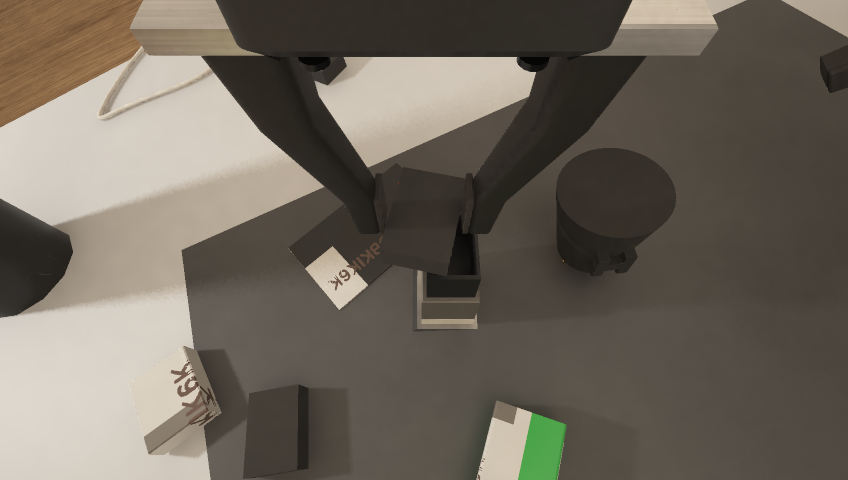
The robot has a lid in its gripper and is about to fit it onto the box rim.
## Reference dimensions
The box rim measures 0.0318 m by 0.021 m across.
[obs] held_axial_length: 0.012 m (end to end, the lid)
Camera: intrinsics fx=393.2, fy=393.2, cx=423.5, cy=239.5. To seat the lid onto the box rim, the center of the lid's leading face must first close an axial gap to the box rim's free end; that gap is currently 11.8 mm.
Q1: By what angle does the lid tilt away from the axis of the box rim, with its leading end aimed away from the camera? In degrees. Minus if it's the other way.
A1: +3
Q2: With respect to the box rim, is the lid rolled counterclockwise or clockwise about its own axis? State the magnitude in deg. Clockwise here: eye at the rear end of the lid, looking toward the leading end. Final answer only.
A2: 13° clockwise
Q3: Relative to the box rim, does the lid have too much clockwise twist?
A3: Yes.
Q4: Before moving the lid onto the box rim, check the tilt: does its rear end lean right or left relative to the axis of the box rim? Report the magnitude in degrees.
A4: 0°
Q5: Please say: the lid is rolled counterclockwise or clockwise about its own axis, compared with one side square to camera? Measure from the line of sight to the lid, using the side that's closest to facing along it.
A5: Clockwise
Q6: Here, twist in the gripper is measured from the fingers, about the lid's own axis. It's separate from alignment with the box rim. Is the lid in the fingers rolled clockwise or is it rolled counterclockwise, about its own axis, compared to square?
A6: Clockwise
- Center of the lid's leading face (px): (424, 228)
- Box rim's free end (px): (452, 243)
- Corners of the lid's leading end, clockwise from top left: (405, 185), (463, 196), (446, 276), (382, 263)
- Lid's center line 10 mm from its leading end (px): (424, 215)
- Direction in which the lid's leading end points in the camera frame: [0.00, 0.44, 0.90]
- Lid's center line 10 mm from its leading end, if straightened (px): (424, 214)
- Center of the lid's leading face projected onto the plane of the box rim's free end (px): (424, 242)
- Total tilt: 3°
